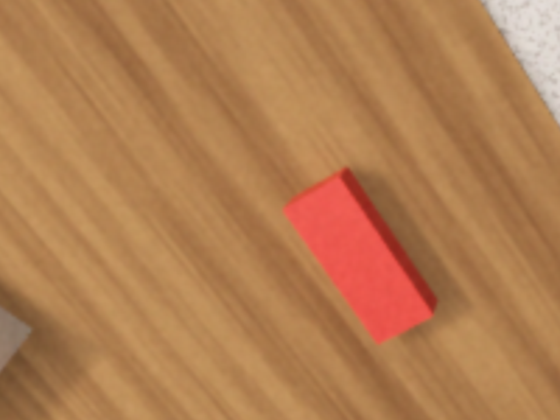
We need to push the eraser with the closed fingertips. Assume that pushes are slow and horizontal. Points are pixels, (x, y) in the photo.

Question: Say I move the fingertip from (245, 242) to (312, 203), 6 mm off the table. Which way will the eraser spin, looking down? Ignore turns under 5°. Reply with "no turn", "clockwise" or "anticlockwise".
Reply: clockwise
